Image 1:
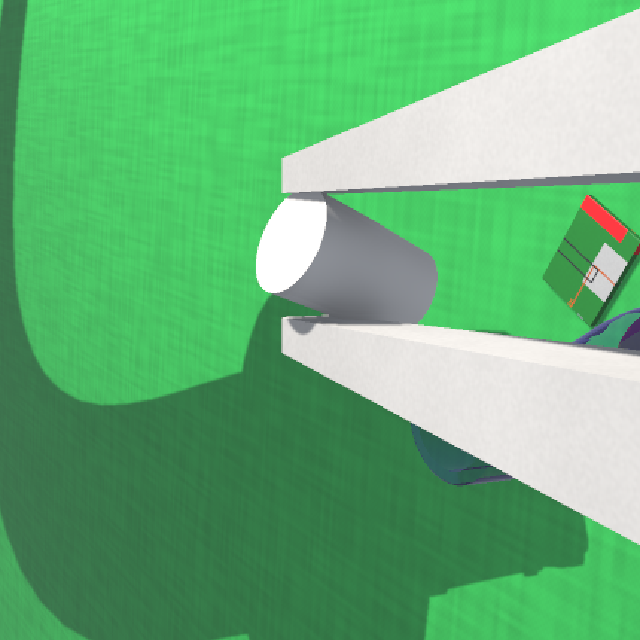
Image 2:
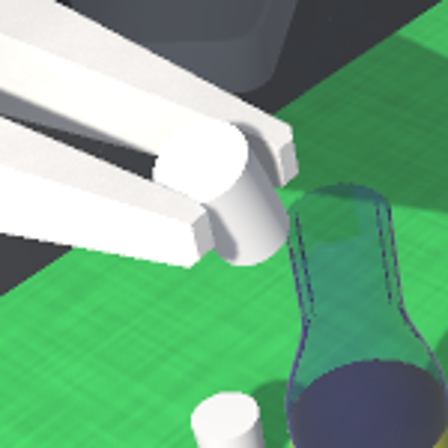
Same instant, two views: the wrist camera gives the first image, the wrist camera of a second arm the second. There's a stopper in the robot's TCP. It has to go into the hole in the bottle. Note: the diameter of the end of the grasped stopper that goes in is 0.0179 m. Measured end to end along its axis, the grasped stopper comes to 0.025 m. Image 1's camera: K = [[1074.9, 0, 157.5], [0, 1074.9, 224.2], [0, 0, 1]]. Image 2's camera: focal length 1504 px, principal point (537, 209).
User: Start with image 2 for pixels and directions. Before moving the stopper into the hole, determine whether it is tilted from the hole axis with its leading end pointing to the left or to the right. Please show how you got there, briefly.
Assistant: Leading end at (252, 231)
20 mm back along its center line: (211, 177)
If it were straight, that would be at (235, 151)
The difference has a component of 27.6 px to the left
At about 5.3 px/mm, that's 27.6 / 5.3 = 5.2 mm
Its rear end leans asin(5.2 / 20) = 15° that way, so its leading end points to the right
So: right

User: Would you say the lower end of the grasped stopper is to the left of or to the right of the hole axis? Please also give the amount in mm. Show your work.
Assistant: Leading end at (252, 231), hole at (337, 215)
Gap along the axis ≈ 11.5 mm
Pushed straight in, it lands at (261, 275)
Its miss has a component of 85.3 px to the left
Scale that way ≈ 4.79 px/mm
Offset = 85.3 / 4.79 = 17.8 mm
So: left, 17.8 mm

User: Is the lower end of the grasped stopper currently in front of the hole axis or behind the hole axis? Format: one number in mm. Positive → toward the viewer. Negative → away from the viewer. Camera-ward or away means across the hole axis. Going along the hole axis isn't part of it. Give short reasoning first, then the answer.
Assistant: Image 2: leading end at (252, 231), hole at (337, 215)
Image 1: leading end at (404, 292), hole at (448, 420)
Let g be the gap along the axis, d the offset away from image 2's camera, and s the offset to the right in image 2
s ≈ -17.8 mm
In image 2 it looks -0.6 mm out along the axis: 0.8 g + 0.6 d + 0.02 s = -0.6
In image 1 it looks 4.3 mm out along the axis: 0.78 g - 0.32 d + 0.54 s = 4.3
Solving: g = 11.4 mm, d = -15.6 mm
So: 15.6

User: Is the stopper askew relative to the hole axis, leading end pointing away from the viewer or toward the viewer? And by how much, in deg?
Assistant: away, 16°
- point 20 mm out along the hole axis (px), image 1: (357, 429)
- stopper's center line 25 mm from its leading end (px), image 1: (291, 240)
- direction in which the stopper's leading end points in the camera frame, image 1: [0.84, 0.37, 0.39]
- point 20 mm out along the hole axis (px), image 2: (324, 139)
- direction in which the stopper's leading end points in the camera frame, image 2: [0.23, 0.53, 0.82]
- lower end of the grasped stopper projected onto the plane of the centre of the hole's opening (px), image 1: (456, 290)

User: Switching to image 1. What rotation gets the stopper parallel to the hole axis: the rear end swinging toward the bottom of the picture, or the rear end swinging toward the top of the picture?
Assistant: down

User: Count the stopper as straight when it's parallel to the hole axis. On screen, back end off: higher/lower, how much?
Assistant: Higher, 22°
